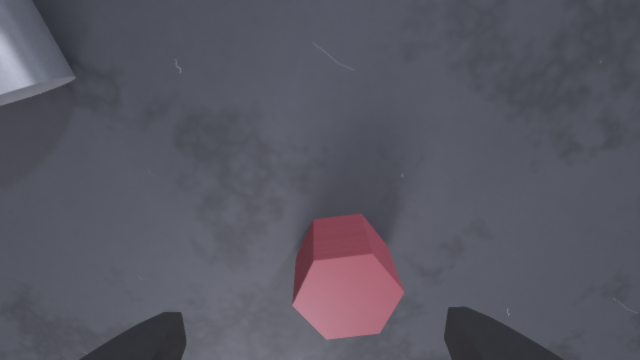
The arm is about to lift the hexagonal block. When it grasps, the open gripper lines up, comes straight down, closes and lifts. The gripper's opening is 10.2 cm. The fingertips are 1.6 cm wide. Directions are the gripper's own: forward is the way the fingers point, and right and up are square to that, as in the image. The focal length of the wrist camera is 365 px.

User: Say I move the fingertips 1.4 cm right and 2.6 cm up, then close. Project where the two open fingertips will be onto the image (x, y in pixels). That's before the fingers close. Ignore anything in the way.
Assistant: (212, 271) and (492, 266)

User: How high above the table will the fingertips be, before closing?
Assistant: 3.5 cm

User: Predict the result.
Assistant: The fingers miss it, and close on air.
